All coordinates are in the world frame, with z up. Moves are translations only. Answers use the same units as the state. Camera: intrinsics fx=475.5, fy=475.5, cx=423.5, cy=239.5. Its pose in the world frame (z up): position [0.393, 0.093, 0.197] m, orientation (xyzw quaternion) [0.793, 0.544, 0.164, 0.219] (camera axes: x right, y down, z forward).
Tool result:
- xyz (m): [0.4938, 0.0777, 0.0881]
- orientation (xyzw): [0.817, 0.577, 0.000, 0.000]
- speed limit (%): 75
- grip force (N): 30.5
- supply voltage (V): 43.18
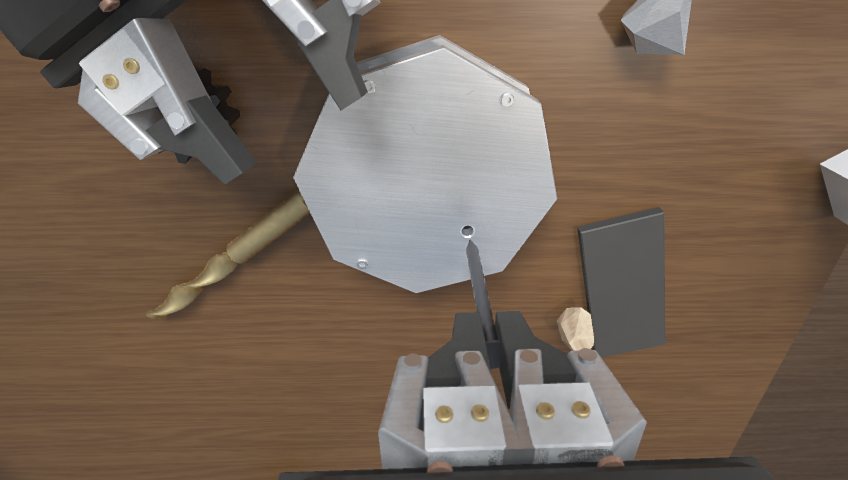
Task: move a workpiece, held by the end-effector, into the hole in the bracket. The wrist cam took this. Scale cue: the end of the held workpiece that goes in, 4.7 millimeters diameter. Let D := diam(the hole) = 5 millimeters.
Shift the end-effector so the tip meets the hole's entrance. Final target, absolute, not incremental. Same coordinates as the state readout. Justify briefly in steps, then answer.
Now at [0.4938, 0.0777, 0.0881]
Move by [0.0023, -0.0007, -0.0106]
x: 0.4938 + 0.0023 = 0.4961
y: 0.0777 - 0.0007 = 0.0770
z: 0.0881 - 0.0106 = 0.0775
So: [0.4961, 0.0770, 0.0775]
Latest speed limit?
75%
